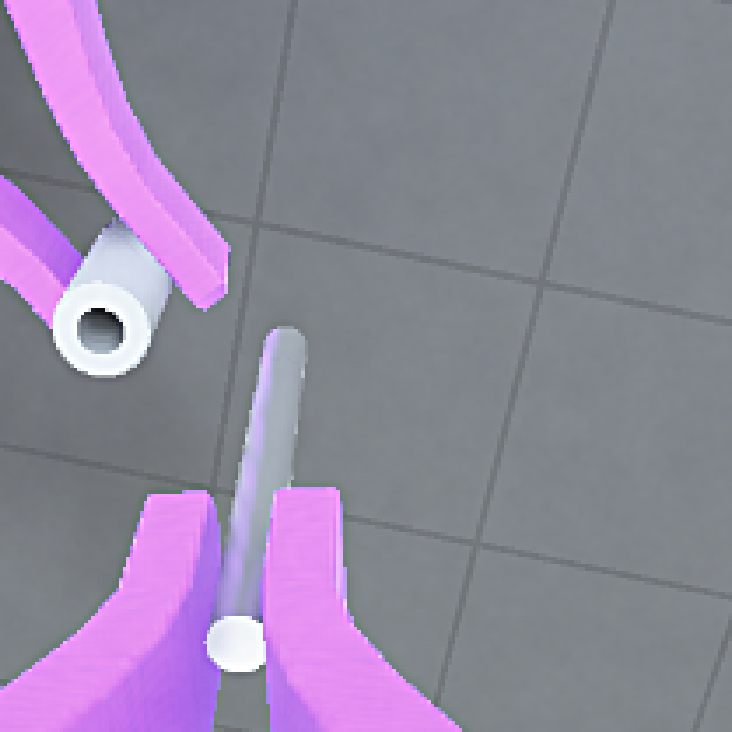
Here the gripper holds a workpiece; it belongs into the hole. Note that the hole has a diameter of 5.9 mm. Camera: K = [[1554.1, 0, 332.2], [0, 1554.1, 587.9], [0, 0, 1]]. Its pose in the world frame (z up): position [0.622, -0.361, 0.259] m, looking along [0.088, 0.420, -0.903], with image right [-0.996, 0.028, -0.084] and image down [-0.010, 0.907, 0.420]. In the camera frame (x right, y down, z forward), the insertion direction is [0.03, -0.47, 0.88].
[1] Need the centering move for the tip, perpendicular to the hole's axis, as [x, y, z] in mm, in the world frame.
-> [23.0, 0.5, 1.3]

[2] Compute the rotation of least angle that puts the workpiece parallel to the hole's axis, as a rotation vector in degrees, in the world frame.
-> [0, 0, 0]

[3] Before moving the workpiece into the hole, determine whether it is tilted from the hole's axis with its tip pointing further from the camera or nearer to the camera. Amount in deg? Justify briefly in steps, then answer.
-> Tip at (285, 347)
50 mm back along its center line: (255, 535)
If it were straight, that would be at (255, 535)
The difference has a component of 0.0 px further from the camera
At about 10.28 px/mm, that's 0.0 / 10.28 = 0.0 mm
Its rear end leans asin(0.0 / 50) = 0° that way
So: 0°

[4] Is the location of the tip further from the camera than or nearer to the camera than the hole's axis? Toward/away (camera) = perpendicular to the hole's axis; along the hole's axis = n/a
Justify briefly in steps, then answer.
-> Tip at (285, 347), hole at (100, 331)
Gap along the axis ≈ 8.7 mm
Pushed straight in, it lands at (289, 323)
Its miss has a component of 69.6 px nearer to the camera
Scale that way ≈ 7.84 px/mm
Offset = 69.6 / 7.84 = 8.9 mm
So: nearer

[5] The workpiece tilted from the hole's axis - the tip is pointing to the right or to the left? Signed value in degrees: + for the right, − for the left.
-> 0

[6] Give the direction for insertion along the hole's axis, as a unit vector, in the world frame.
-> [0.06, -0.05, -1.00]

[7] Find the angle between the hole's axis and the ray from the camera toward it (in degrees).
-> 21°

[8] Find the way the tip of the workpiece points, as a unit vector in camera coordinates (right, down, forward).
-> [0.03, -0.47, 0.88]

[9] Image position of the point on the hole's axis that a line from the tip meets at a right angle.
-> (88, 355)
